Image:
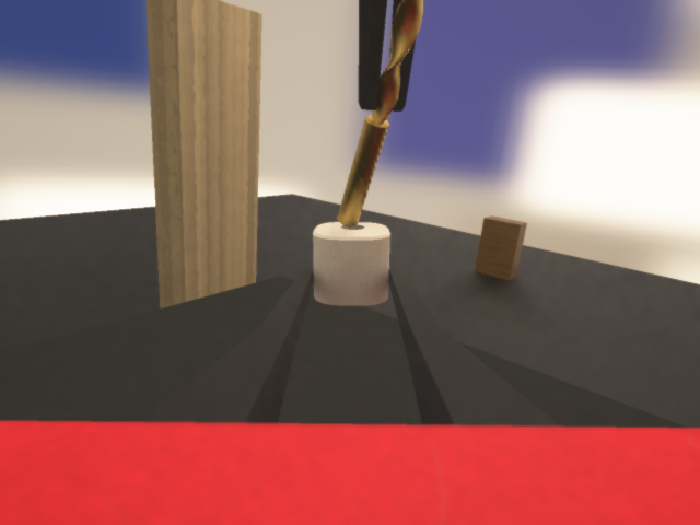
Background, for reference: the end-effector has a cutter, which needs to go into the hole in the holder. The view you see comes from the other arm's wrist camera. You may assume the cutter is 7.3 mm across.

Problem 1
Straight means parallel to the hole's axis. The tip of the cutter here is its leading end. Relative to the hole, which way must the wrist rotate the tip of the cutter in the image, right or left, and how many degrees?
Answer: Right, 14 degrees

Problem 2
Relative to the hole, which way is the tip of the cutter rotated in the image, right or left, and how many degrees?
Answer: Left, 14 degrees

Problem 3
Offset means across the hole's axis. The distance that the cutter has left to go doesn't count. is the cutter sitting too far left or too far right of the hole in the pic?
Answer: too far left

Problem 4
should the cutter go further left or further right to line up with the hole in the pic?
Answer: further right

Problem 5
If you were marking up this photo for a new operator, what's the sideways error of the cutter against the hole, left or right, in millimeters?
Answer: Left, 2.0 mm

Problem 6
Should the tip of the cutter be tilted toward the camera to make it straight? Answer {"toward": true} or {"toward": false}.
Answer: {"toward": true}

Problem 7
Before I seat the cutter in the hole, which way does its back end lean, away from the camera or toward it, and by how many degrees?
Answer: Toward the camera, by 24 degrees.

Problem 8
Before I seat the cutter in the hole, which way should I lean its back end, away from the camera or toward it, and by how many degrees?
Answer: Away from the camera, by 24 degrees.
